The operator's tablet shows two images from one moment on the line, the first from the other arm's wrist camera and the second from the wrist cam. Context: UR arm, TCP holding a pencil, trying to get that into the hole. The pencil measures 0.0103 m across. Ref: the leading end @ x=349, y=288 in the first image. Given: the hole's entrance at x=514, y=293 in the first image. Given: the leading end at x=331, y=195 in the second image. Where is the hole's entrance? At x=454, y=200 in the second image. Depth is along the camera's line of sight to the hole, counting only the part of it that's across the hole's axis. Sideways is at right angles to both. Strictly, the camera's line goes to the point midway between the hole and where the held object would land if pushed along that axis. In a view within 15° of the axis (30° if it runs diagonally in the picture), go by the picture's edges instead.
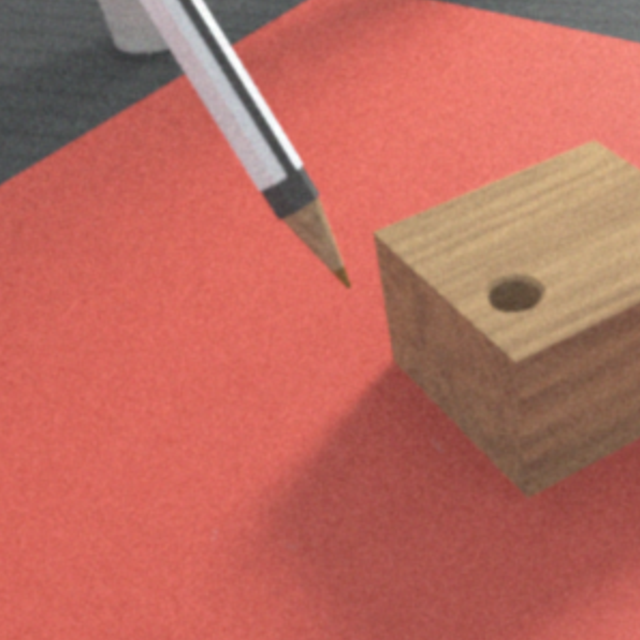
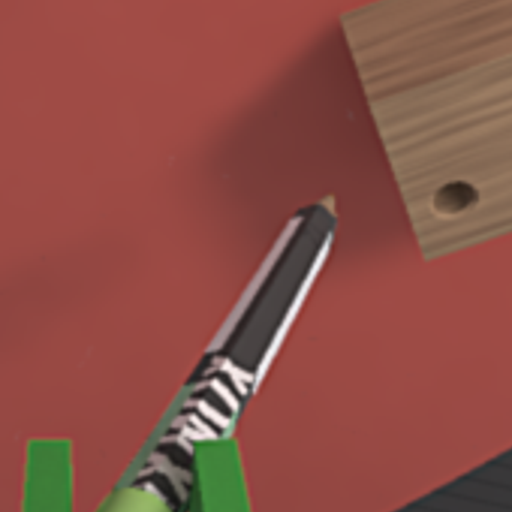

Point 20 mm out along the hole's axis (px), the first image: x=507, y=211
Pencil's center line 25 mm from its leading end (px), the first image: x=285, y=184
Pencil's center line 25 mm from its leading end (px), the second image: x=310, y=233
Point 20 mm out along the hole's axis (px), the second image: x=475, y=258
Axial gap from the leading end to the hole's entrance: 0.34 cm
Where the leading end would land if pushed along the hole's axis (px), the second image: x=329, y=186
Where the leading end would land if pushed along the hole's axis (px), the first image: x=352, y=301
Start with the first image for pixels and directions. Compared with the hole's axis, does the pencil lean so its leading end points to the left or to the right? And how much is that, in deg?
23° right
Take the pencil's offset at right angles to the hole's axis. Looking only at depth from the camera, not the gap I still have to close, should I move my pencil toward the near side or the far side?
Toward the near side.
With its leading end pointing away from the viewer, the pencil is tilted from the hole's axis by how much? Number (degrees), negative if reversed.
-22
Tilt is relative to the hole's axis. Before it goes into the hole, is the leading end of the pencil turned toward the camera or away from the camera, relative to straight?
toward
